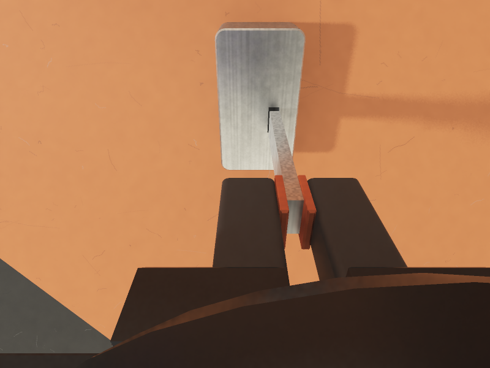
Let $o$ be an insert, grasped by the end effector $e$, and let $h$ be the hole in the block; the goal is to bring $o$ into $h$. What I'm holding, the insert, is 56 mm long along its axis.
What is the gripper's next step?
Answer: It's lined up and straight, so push it straight in.
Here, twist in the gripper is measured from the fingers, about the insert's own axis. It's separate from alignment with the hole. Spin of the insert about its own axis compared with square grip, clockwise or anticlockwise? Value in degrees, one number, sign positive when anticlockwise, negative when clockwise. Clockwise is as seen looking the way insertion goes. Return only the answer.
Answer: 0
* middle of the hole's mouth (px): [273, 120]
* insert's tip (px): [273, 123]
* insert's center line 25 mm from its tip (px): [280, 154]
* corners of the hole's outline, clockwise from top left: [268, 107], [279, 107], [277, 132], [267, 132]
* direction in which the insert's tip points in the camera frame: [0.00, -0.56, 0.83]
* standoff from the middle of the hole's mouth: 3 mm
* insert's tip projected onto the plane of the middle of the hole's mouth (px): [273, 120]
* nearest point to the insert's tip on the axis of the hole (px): [273, 123]
